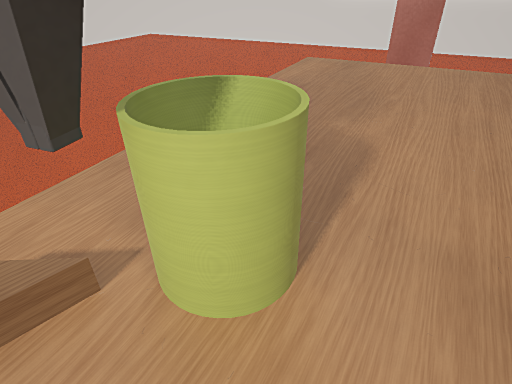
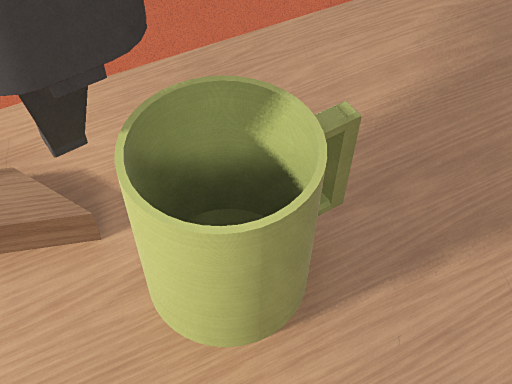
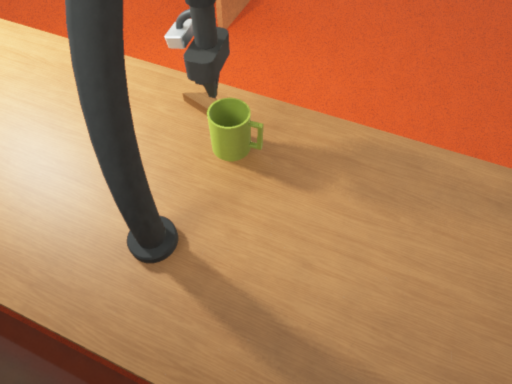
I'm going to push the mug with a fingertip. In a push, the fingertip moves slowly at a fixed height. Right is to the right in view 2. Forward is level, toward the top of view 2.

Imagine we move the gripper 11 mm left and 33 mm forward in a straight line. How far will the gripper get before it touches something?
All the way
